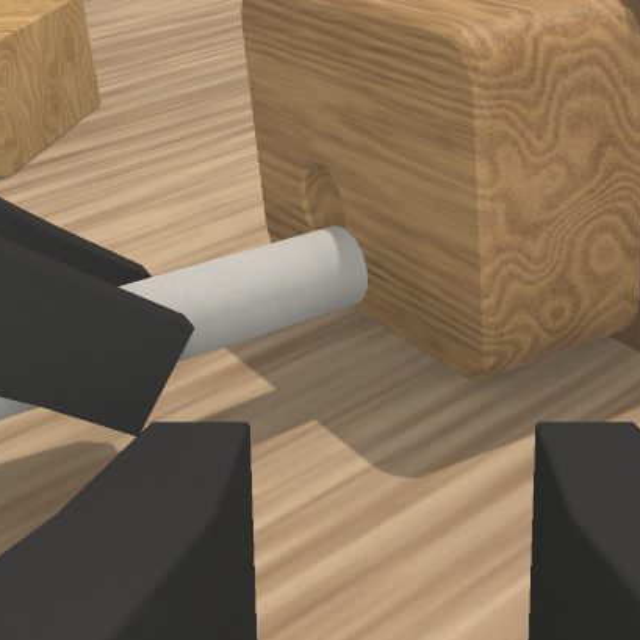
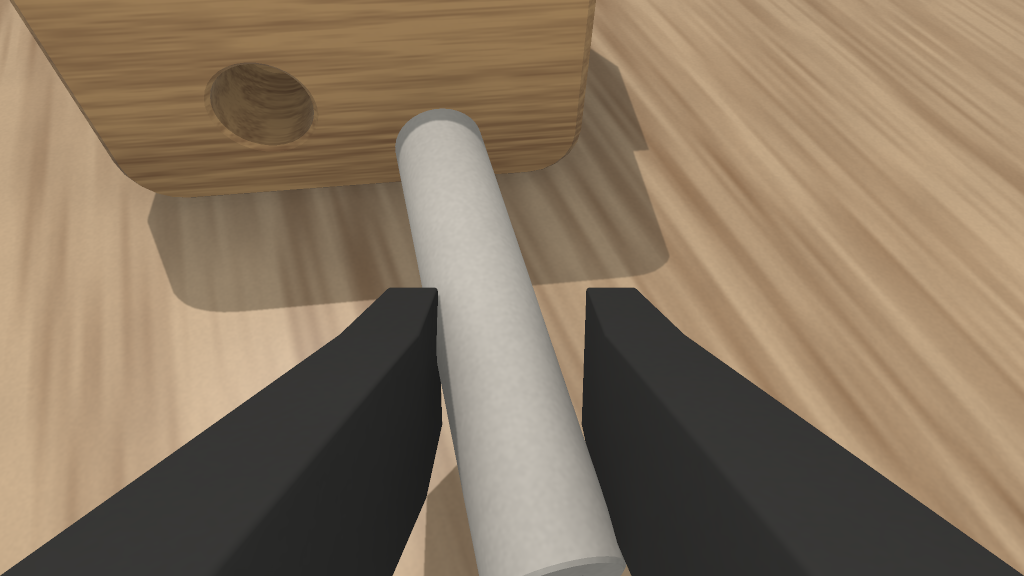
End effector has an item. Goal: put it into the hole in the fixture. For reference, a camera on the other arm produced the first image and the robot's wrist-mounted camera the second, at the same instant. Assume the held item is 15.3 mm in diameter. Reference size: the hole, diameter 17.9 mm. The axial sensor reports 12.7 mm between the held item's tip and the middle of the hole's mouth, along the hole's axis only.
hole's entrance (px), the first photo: x=322, y=205
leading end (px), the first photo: x=343, y=265
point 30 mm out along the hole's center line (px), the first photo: x=191, y=239
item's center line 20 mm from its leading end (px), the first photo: x=253, y=292
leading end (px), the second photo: x=439, y=146
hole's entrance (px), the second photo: x=262, y=110
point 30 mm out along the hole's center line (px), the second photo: x=239, y=230
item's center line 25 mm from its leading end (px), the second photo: x=466, y=247
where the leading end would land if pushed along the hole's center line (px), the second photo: x=435, y=101
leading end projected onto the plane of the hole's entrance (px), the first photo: x=400, y=249
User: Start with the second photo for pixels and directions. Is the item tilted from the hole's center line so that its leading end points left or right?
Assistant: left
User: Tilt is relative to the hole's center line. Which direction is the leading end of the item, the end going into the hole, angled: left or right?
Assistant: left
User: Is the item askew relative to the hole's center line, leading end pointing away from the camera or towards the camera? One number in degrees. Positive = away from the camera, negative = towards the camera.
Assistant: +4
